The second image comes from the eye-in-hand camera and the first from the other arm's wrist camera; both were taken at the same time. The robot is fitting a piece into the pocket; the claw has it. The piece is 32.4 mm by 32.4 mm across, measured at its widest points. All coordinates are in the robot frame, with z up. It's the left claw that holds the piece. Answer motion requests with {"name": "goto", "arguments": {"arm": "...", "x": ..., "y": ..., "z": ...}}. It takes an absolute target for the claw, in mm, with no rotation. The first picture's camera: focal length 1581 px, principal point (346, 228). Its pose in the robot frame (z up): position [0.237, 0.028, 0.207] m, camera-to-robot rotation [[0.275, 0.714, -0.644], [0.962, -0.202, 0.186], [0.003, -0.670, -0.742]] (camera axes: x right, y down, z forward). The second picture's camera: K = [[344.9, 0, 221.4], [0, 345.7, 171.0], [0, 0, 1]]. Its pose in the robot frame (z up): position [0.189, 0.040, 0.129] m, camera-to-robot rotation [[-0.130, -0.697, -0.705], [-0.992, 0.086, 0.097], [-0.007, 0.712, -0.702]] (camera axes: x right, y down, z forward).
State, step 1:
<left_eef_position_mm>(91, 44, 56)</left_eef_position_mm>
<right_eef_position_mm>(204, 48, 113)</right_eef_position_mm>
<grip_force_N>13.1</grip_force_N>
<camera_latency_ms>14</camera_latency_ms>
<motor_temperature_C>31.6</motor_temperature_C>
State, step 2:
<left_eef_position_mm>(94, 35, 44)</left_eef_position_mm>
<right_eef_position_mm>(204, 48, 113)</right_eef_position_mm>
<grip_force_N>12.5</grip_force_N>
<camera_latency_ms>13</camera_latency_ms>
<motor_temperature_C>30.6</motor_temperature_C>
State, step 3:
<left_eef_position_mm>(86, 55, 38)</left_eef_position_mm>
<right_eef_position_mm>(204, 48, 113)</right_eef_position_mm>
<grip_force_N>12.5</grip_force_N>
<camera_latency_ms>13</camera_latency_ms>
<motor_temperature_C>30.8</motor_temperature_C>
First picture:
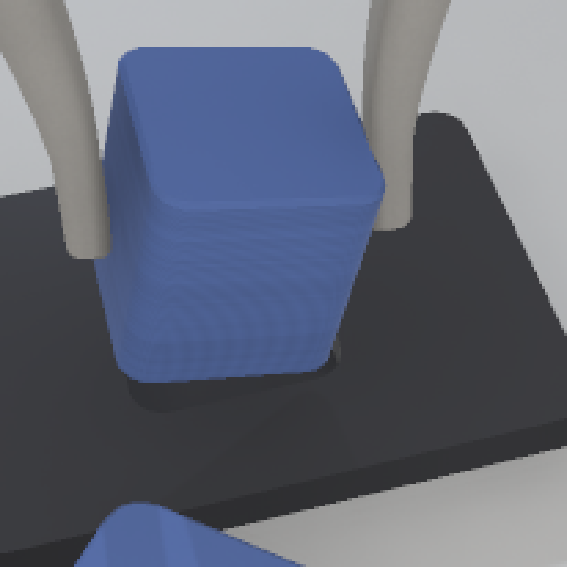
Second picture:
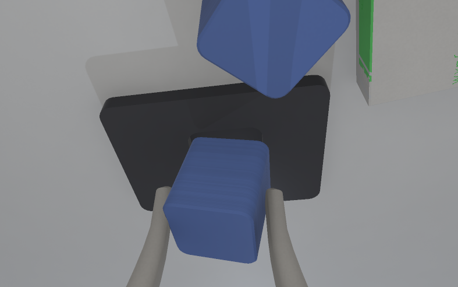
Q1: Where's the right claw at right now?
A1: (204, 48, 113)
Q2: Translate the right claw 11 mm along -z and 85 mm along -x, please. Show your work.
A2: Now at (204, 48, 113)
Move by (-85, 0, -11)
x: 204 - 85 = 119
y: 48 + 0 = 48
z: 113 - 11 = 102
Final answer: {"name": "goto", "arguments": {"arm": "right", "x": 119, "y": 48, "z": 102}}
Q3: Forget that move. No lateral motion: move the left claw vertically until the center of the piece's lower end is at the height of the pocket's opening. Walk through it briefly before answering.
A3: Now at (86, 55, 38)
Move by (0, 0, -14)
x: 86 + 0 = 86
y: 55 + 0 = 55
z: 38 - 14 = 24
Final answer: {"name": "goto", "arguments": {"arm": "left", "x": 86, "y": 55, "z": 24}}
